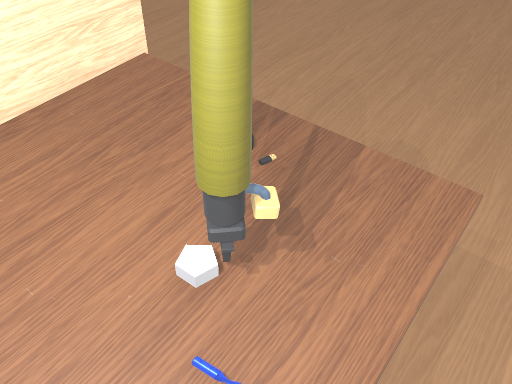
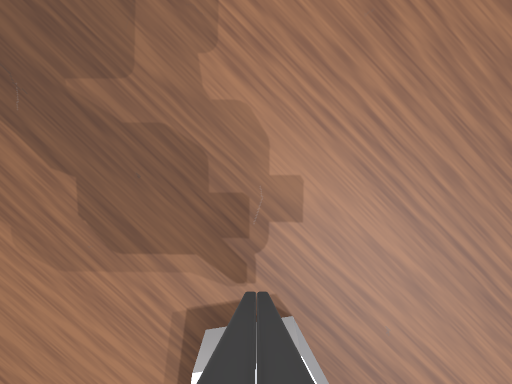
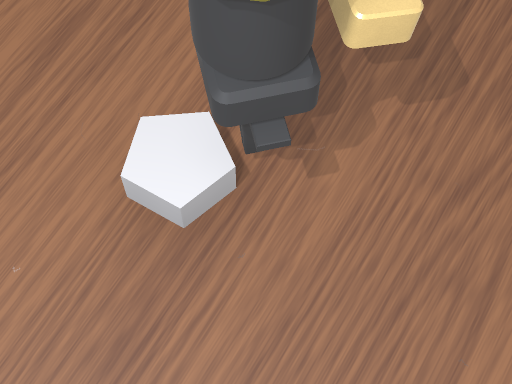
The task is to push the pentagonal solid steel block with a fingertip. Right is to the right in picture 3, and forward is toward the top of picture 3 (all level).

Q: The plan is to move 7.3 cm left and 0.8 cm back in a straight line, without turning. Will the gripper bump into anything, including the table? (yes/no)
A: yes
